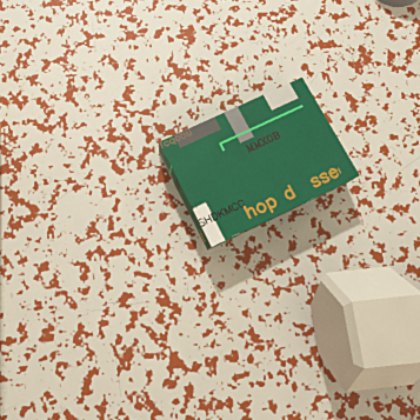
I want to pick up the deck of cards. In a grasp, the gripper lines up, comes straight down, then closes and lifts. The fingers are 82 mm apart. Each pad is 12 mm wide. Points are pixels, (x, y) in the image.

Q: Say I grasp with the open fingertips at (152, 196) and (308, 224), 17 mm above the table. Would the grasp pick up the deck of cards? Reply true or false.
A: false
